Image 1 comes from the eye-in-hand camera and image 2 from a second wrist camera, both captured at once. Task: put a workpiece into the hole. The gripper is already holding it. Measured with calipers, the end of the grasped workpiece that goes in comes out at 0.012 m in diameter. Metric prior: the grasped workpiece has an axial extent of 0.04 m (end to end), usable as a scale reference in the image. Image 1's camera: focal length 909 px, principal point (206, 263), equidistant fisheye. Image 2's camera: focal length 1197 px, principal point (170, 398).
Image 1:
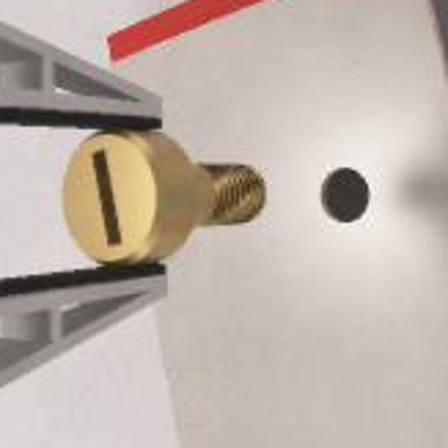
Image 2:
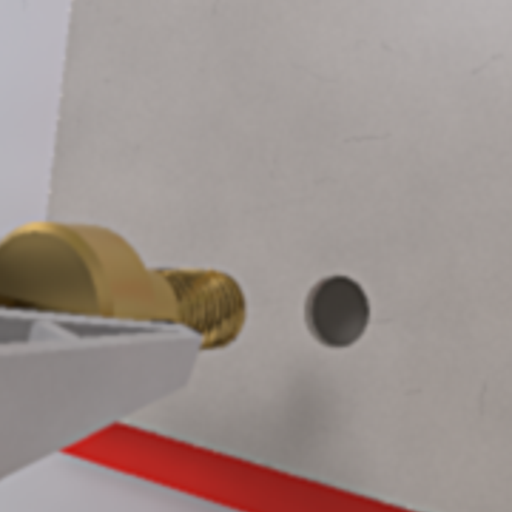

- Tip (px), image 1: (242, 193)
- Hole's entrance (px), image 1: (344, 195)
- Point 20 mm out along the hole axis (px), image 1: (302, 196)
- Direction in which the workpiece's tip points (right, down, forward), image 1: [0.58, -0.08, 0.81]
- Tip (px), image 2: (214, 309)
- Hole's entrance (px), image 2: (336, 311)
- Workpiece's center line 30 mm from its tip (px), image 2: (85, 313)
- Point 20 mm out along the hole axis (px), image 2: (278, 314)
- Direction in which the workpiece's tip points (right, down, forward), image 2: [0.58, -0.08, 0.81]
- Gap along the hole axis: 40.9 mm
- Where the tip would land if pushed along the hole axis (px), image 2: (343, 305)
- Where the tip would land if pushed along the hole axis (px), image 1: (338, 191)

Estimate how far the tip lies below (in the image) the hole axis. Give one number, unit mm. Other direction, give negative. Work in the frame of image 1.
-0.8

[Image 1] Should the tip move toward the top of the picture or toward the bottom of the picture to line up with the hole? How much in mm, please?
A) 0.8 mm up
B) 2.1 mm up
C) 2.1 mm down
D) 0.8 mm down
D

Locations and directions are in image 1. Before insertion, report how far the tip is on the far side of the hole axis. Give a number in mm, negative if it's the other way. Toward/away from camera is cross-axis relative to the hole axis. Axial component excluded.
+1.5

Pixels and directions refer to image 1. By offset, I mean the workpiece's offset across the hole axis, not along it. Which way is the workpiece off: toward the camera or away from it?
Away from the camera, 1.5 mm.

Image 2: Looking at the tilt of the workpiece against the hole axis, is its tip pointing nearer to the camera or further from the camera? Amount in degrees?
0 degrees
